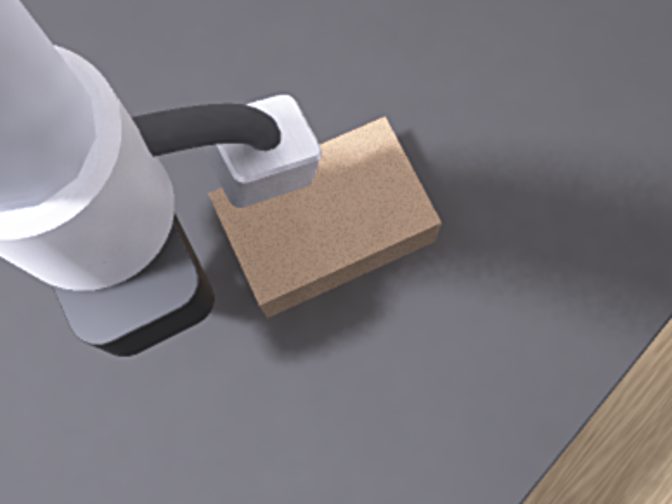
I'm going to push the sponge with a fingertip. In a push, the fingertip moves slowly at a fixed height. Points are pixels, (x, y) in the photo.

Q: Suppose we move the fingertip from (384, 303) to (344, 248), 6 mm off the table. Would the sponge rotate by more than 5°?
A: No.
